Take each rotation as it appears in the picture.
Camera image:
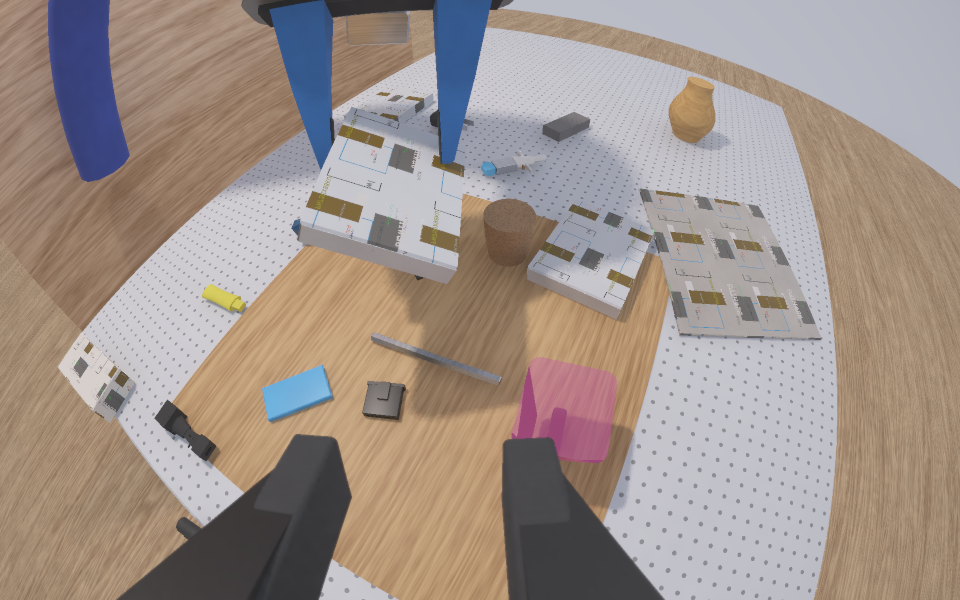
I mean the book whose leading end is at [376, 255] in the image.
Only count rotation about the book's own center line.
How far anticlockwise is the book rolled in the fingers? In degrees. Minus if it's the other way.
-21.5
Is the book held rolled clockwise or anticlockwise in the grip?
Clockwise
